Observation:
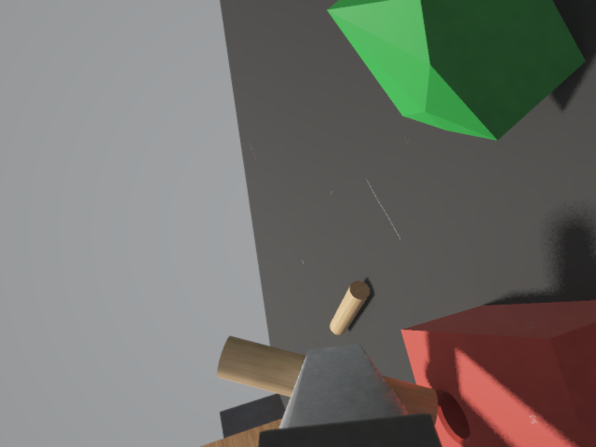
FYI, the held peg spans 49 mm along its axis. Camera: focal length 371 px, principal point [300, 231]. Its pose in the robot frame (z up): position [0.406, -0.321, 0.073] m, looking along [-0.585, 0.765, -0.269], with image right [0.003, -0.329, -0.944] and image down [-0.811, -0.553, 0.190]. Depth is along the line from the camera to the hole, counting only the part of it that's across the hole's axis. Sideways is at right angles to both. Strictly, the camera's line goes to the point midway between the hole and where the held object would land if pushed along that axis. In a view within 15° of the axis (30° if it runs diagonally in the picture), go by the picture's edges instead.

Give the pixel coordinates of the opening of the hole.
[451, 416]
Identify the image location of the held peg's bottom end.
[429, 410]
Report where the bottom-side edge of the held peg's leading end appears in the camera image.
[429, 434]
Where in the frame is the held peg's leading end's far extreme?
[422, 414]
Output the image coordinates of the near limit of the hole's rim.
[461, 412]
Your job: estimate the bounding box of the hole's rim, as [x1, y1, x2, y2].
[437, 393, 467, 440]
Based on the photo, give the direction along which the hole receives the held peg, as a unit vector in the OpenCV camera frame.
[0.94, -0.19, 0.27]
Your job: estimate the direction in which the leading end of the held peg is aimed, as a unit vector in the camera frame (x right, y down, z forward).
[0.97, 0.23, -0.07]
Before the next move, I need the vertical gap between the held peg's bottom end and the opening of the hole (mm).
3.5
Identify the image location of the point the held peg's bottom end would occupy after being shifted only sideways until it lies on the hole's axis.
[437, 421]
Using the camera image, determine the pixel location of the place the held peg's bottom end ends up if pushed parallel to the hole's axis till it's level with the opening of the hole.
[442, 405]
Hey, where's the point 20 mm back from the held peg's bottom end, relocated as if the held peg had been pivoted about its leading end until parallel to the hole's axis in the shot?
[350, 440]
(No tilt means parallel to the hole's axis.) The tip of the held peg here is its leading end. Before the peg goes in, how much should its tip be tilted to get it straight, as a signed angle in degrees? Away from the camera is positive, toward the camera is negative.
+2.8°
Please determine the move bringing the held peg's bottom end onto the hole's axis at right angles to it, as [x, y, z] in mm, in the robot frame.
[0.5, -2.9, 0.0]
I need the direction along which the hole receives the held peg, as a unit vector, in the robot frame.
[0.00, 0.00, -1.00]
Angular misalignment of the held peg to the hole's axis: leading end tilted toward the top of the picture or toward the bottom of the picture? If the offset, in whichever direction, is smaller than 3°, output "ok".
down
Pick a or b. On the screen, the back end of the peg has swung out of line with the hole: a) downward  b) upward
b
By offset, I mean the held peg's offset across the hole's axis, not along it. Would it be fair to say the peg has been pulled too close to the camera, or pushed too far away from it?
pushed
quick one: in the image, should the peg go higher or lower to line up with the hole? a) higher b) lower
b
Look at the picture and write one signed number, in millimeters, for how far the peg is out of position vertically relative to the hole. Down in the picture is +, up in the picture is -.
-2.5 mm
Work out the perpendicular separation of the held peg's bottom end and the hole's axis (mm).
2.9
